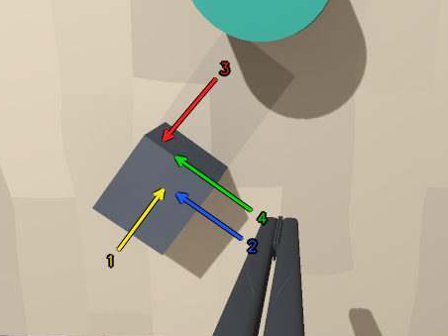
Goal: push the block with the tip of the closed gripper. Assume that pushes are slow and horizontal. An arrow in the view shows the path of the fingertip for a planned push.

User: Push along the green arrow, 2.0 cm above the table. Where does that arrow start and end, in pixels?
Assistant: From (250, 210) to (176, 157)

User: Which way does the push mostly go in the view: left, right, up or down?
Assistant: left

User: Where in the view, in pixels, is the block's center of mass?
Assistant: (164, 186)

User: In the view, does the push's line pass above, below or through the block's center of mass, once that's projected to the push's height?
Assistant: Above it

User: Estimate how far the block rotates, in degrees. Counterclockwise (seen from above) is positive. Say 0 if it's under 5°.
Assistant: 40
